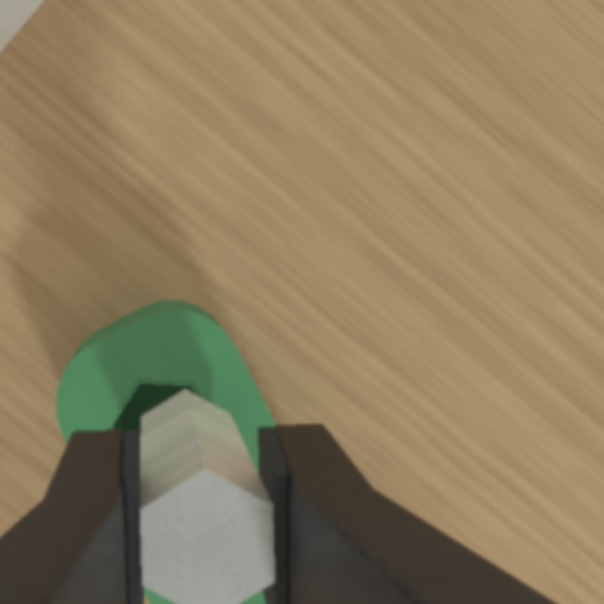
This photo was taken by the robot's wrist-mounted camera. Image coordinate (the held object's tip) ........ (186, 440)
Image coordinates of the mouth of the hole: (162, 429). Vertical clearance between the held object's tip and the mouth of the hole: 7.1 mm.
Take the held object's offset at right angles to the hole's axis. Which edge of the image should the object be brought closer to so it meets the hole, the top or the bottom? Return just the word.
top
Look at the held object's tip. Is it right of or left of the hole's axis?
right
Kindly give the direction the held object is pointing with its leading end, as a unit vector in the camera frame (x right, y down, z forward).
[0.00, -0.01, 1.00]
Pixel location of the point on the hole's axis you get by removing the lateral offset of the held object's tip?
(163, 436)
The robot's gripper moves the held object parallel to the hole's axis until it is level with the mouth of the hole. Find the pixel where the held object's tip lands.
(185, 433)
